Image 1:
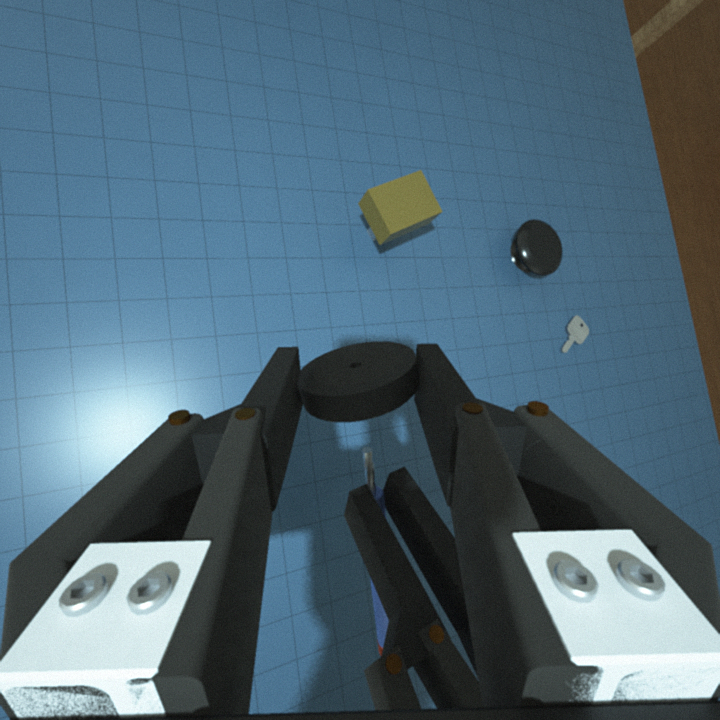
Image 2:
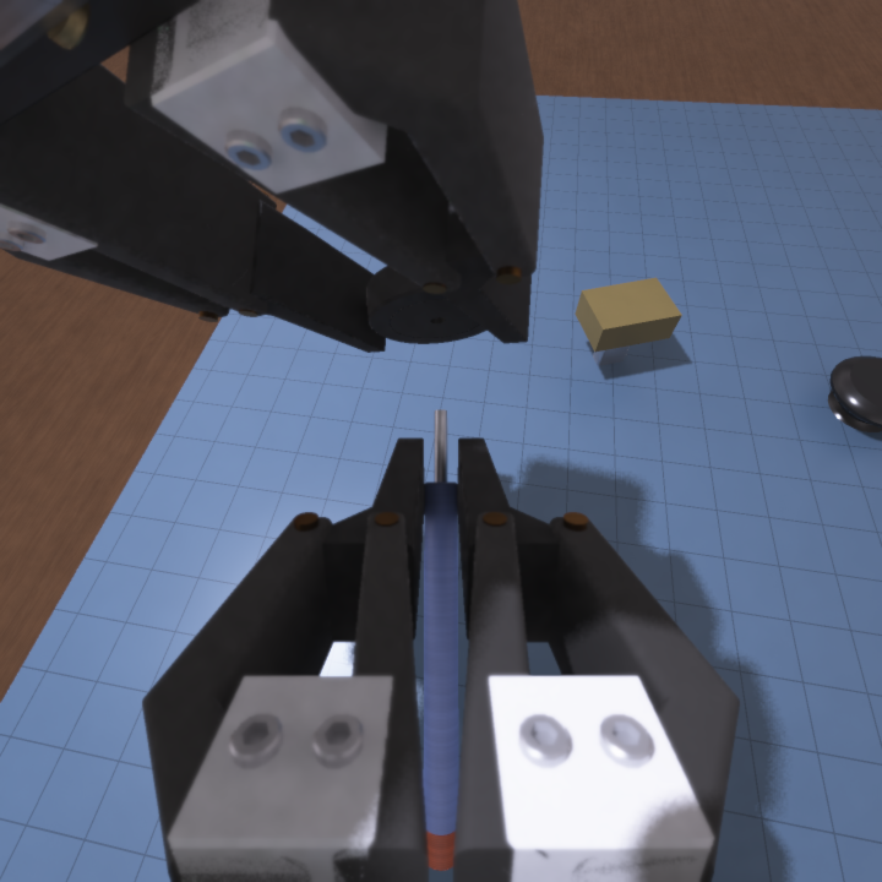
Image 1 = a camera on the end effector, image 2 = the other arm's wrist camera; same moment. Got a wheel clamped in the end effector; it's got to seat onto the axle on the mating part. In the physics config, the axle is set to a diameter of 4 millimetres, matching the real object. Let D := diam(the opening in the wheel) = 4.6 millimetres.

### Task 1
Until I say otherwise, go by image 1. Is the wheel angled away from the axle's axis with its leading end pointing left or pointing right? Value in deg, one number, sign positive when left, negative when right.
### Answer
-6
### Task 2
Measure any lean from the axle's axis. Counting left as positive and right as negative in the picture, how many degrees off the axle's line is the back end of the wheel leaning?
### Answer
6°
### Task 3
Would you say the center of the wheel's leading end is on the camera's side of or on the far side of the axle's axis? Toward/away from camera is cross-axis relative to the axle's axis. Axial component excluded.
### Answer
Camera's side
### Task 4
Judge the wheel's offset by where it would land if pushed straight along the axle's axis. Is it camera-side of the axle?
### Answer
Yes.
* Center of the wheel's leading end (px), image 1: (361, 390)
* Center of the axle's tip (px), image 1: (367, 450)
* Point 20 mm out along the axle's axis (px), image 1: (362, 406)
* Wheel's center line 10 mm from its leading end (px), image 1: (355, 365)
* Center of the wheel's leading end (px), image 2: (437, 320)
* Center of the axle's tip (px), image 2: (440, 410)
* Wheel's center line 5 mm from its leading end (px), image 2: (436, 305)
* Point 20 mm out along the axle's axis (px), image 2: (440, 347)
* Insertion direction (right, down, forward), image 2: [0.00, 1.00, -0.09]
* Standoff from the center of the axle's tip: 2.78 cm
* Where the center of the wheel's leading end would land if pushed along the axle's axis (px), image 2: (437, 409)
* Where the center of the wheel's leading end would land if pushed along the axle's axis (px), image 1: (367, 453)
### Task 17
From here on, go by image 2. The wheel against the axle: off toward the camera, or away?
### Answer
toward the camera
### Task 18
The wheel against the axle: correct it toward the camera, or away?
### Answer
away
